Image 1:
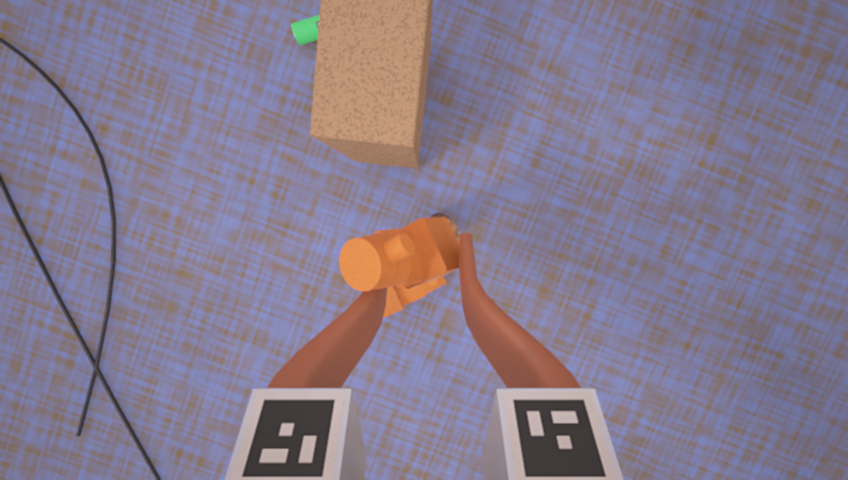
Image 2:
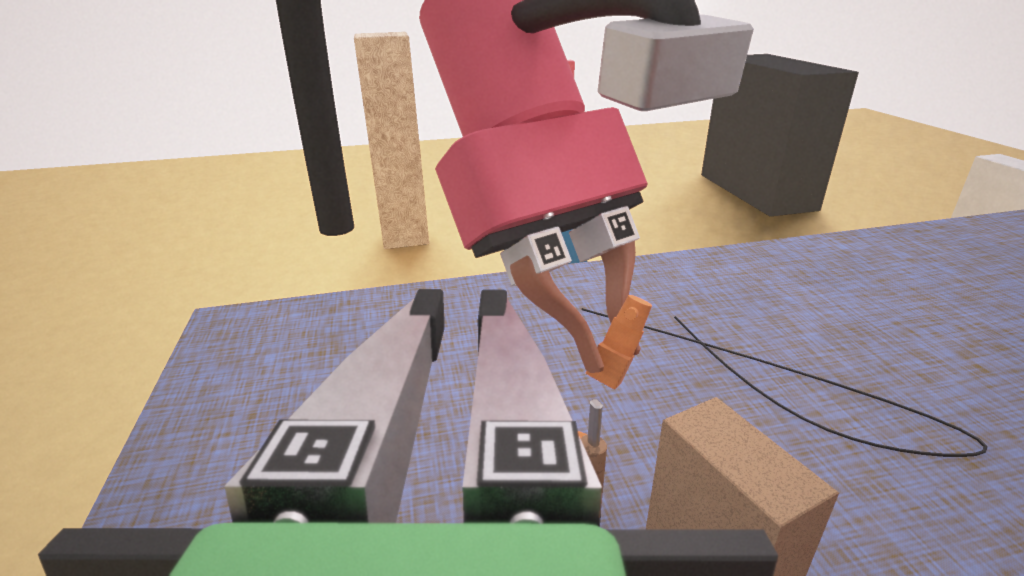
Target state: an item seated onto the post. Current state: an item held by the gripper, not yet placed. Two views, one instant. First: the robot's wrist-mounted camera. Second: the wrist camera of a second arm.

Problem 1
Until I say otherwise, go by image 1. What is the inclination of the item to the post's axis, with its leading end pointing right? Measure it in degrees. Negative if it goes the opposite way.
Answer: 26.0
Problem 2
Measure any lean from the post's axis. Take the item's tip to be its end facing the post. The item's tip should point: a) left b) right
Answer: a
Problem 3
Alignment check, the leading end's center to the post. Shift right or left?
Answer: right
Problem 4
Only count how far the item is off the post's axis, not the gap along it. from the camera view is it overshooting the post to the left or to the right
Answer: to the left
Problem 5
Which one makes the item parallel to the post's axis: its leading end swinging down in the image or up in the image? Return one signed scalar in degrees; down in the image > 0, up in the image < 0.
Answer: -1.4
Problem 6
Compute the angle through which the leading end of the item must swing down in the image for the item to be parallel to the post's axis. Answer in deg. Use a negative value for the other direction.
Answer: -1.4
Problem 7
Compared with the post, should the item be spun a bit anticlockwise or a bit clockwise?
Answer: clockwise
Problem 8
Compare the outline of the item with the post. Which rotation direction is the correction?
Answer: Clockwise
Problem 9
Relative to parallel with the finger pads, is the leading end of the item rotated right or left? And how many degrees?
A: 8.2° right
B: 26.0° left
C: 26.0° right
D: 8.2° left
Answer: C
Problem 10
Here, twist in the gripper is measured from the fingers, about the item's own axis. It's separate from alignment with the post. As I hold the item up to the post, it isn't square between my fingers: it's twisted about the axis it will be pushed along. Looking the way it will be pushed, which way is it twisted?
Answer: Counterclockwise
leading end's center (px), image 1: (438, 249)
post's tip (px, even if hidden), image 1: (447, 243)
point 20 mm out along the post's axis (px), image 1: (451, 251)
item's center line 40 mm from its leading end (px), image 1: (365, 263)
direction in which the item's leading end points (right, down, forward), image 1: [0.44, -0.06, 0.90]
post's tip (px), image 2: (596, 402)
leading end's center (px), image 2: (603, 378)
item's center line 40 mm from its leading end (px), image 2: (638, 304)
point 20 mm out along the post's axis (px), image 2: (599, 370)
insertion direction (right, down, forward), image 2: [0.02, 0.87, 0.49]
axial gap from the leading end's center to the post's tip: 13.1 mm
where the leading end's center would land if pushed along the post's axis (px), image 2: (601, 399)
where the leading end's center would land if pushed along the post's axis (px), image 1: (437, 244)
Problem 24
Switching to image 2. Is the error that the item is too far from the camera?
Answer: Yes
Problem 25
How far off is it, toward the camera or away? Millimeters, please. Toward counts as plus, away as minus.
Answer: -2.7 mm
